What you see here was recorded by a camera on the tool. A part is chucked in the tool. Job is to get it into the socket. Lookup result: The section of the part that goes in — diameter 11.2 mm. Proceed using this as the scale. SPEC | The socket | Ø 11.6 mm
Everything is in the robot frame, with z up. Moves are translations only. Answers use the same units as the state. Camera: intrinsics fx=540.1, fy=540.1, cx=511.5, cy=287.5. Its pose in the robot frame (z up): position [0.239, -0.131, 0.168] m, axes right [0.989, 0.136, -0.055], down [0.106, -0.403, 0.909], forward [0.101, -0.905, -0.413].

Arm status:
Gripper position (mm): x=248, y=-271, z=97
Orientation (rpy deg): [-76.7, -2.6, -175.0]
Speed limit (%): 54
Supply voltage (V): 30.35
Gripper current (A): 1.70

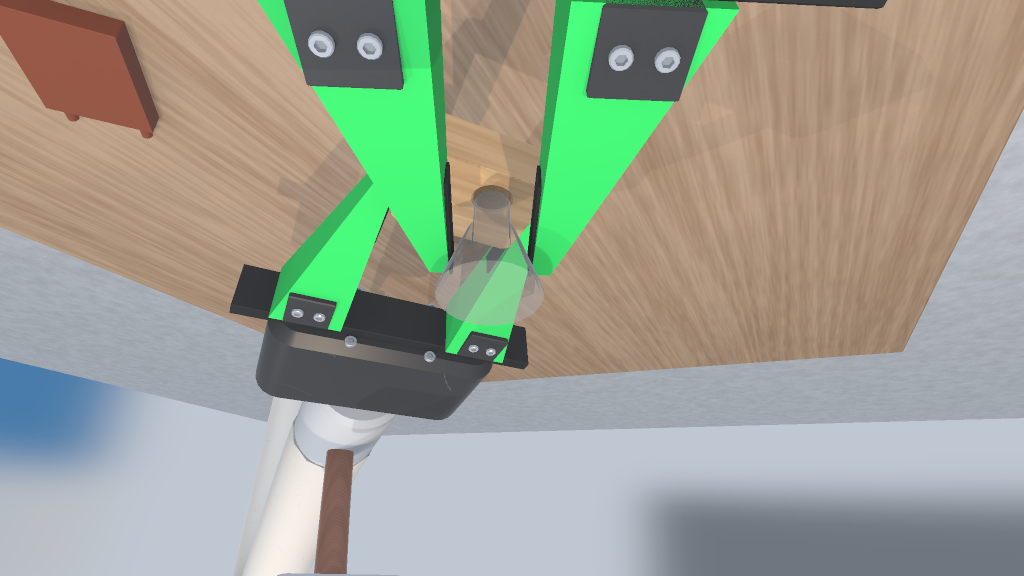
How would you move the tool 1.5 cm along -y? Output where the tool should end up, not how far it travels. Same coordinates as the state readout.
x=248, y=-286, z=97
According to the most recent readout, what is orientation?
[-76.7, -2.6, -175.0]
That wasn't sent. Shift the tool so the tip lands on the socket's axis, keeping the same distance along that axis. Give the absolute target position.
x=248, y=-271, z=97
